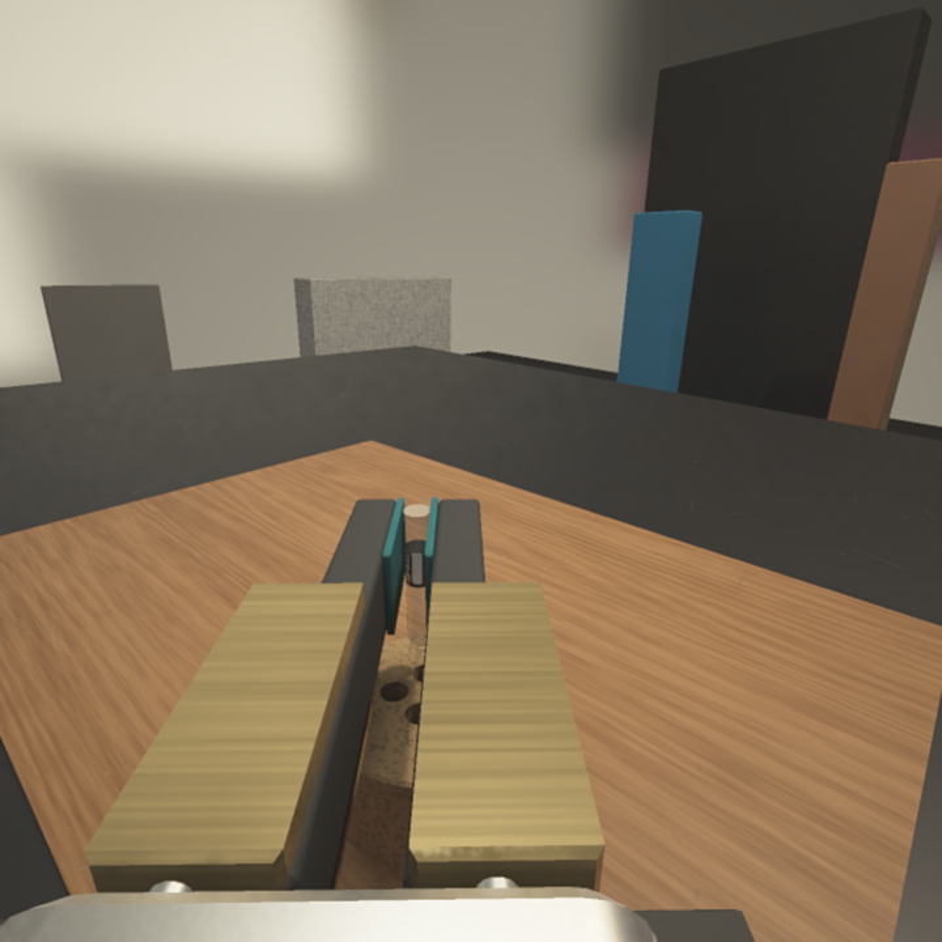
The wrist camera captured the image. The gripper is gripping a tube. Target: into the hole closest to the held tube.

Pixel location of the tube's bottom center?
(420, 642)

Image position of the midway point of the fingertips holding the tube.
(418, 532)

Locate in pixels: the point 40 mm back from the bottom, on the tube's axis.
(417, 537)

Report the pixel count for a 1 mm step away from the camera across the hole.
2.0

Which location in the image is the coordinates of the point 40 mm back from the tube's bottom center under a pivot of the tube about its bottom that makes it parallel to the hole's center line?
(418, 533)

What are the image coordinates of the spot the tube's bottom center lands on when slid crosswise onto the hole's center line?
(425, 649)

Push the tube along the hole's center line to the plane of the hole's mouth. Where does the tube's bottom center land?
(420, 666)

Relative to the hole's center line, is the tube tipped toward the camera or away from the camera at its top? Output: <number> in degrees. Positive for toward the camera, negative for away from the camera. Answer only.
4

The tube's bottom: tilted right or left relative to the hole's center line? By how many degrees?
0°

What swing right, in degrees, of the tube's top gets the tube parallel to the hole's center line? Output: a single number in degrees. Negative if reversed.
0

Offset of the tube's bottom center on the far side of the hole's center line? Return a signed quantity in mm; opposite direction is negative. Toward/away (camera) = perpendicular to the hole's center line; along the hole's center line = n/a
4

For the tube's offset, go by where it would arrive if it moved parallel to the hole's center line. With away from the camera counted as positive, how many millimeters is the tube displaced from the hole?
4 mm

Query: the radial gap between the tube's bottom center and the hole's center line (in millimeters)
4 mm
